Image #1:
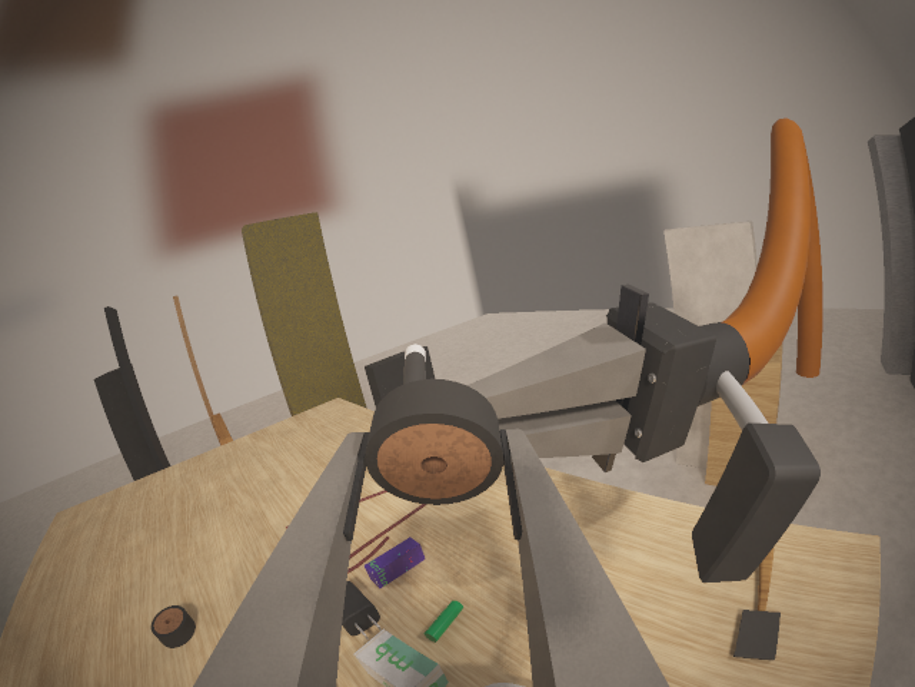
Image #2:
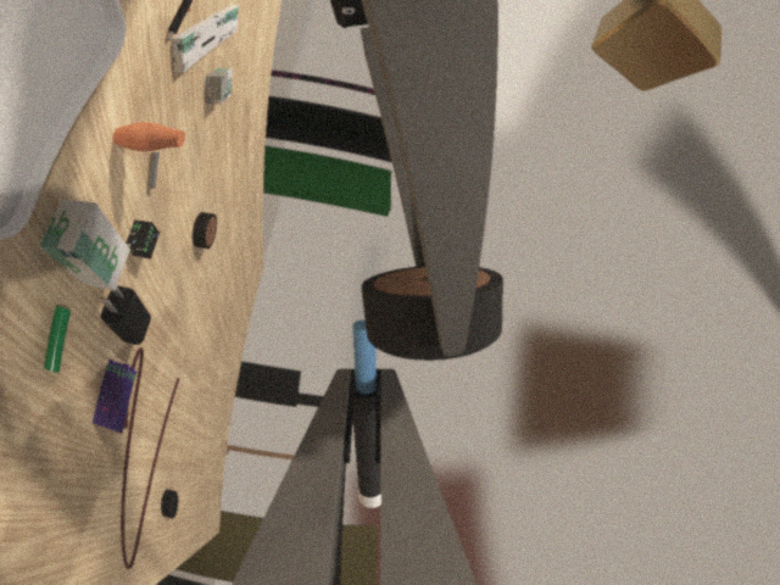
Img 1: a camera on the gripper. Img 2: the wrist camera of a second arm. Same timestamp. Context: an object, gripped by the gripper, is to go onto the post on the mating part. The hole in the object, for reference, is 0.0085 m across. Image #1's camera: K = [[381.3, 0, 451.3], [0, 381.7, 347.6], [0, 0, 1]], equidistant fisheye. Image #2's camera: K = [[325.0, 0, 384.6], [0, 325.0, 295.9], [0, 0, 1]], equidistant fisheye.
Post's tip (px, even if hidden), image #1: (413, 472)
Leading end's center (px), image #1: (435, 428)
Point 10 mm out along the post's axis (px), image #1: (413, 490)
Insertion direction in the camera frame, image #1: [-0.07, -0.44, 0.90]
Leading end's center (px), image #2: (434, 329)
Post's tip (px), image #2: (364, 324)
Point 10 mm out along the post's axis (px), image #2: (363, 298)
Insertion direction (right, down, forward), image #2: [0.00, 0.94, 0.34]
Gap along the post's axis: 3 mm
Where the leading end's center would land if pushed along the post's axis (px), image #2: (433, 336)
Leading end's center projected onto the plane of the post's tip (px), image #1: (434, 424)

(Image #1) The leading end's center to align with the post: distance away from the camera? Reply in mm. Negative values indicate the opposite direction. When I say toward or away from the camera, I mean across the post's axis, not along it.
25

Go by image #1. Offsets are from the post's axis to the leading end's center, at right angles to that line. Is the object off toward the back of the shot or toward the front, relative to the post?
Toward the front

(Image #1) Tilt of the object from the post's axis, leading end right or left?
Right

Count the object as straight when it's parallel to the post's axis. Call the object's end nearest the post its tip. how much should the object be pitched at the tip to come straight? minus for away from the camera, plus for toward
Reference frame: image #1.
-5°

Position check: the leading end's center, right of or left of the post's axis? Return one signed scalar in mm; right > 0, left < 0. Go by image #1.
9

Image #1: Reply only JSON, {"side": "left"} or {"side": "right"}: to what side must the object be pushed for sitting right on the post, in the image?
{"side": "left"}
